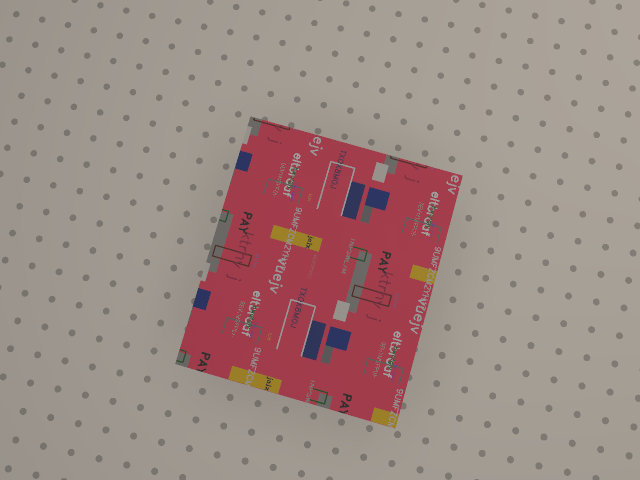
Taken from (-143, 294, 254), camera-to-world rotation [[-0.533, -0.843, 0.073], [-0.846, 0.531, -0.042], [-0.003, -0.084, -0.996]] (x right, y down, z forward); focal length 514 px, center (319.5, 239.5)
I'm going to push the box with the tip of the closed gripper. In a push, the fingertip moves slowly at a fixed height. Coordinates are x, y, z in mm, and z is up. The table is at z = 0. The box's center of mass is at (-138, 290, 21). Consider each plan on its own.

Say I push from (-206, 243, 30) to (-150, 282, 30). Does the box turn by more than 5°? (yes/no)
no

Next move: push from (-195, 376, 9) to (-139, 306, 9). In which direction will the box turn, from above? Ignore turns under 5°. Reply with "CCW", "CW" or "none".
CW

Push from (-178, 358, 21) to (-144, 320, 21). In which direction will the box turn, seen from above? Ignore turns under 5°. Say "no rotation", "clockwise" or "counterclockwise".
clockwise

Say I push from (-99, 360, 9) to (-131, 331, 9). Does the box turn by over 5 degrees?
Yes

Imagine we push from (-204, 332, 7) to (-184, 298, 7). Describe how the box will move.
It slides, and turns counterclockwise by about 10° (seen from above).

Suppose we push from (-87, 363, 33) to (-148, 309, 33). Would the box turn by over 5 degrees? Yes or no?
Yes

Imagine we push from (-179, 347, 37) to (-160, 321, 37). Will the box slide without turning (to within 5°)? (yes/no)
yes
